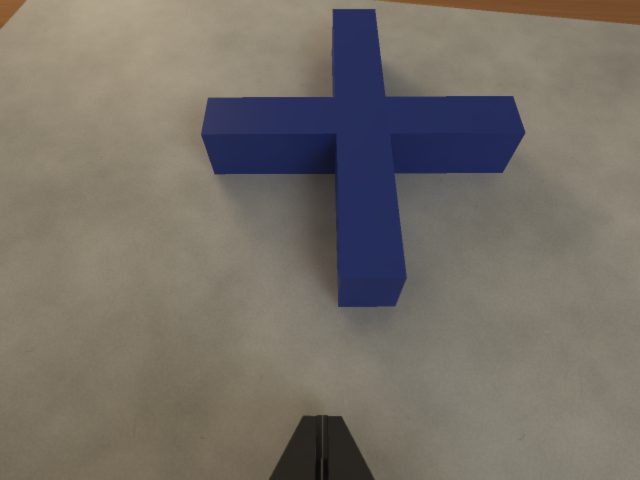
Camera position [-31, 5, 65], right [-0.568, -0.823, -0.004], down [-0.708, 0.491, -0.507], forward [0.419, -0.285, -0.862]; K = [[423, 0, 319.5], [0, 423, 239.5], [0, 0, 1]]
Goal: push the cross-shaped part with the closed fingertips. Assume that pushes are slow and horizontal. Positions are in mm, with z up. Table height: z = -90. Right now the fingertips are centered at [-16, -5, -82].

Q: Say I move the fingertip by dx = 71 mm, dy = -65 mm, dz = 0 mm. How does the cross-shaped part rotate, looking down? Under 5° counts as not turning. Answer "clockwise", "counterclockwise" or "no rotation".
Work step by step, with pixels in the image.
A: The push goes from [322, 425] to [352, 187].
In the image, it goes mostly up.
The center of mass is at [359, 136]. Projected to the push's height, it's at [358, 144].
The push's line passes through the center of mass.
Pushing up, through the center of mass, slides it with almost no turn.
Answer: no rotation

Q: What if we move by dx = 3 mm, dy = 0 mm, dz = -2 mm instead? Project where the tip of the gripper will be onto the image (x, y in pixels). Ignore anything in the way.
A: [317, 417]

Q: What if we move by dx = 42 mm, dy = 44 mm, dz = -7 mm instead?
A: [149, 396]
